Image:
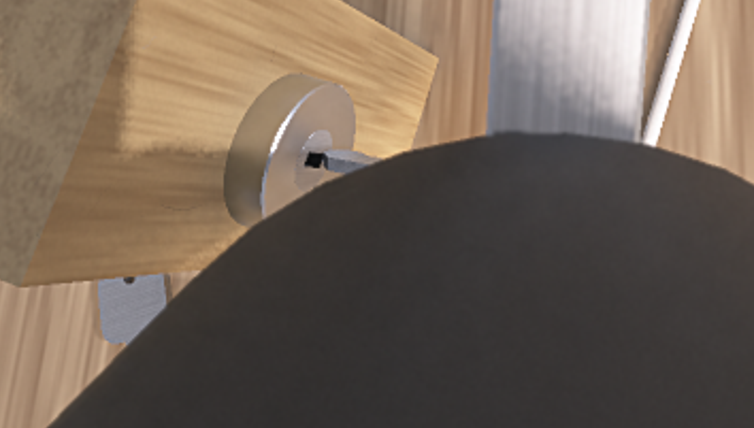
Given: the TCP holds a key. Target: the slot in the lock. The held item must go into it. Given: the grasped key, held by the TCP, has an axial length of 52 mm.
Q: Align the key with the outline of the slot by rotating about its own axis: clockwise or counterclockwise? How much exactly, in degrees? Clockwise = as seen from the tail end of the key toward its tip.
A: Unclear from this view: probably between 28° clockwise and 3° counterclockwise. A closer look or another angle would help.
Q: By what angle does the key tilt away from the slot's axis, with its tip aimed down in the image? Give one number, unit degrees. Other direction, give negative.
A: 5
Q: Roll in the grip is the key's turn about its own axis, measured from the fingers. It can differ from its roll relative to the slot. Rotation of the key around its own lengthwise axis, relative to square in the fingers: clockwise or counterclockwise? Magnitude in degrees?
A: Hard to tell from this view: somewhere between 13° clockwise and 18° counterclockwise. A closer look or another angle would help.
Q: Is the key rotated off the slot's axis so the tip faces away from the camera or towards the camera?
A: Away
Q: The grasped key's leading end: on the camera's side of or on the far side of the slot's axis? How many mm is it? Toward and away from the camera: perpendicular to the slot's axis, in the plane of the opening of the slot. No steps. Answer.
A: Far side, 3.3 mm
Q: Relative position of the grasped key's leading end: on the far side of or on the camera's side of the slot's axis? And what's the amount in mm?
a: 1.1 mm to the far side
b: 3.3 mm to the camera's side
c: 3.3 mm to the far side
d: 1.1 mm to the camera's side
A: c
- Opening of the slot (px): (314, 160)
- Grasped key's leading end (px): (325, 157)
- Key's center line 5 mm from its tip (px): (346, 161)
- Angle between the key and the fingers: 66°
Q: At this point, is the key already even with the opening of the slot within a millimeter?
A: Yes
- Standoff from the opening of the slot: 0.4 mm
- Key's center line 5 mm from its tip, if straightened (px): (347, 164)
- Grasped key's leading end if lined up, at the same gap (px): (315, 160)
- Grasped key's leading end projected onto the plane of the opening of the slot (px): (323, 157)
